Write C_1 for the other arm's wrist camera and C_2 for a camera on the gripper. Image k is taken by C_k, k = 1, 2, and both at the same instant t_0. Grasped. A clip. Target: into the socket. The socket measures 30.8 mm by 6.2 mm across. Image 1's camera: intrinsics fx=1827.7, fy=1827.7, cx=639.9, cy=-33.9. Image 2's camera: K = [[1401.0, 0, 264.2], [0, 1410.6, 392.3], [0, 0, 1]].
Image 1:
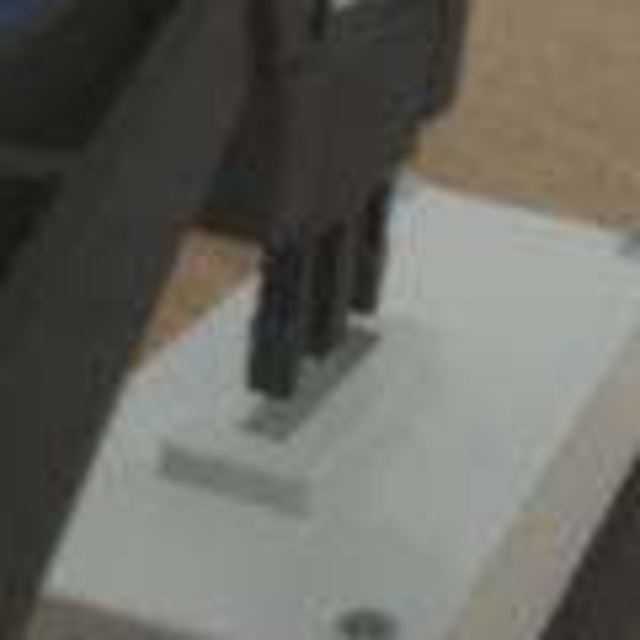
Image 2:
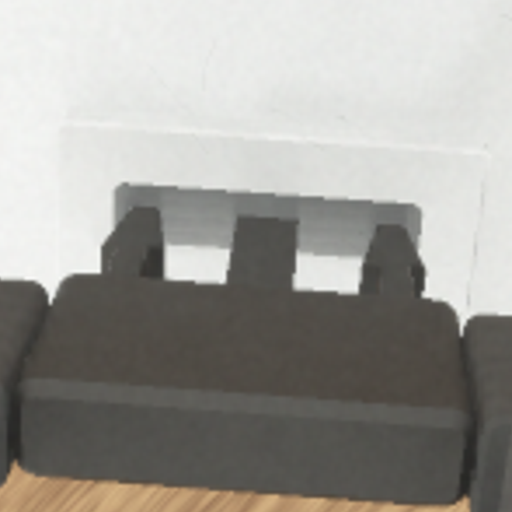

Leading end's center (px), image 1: x=315, y=348
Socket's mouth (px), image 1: x=315, y=378
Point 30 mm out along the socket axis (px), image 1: x=344, y=137
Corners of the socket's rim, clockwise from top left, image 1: x=231, y=429, x=342, y=321, x=388, y=333, x=283, y=443
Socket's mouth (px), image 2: x=266, y=222
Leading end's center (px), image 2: x=266, y=241
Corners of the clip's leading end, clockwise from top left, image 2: x=129, y=205, x=407, y=225, x=401, y=276, x=129, y=256
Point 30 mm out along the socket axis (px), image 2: x=250, y=360
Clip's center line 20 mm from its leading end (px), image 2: x=255, y=330
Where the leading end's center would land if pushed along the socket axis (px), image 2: x=268, y=226
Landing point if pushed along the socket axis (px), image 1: x=311, y=378
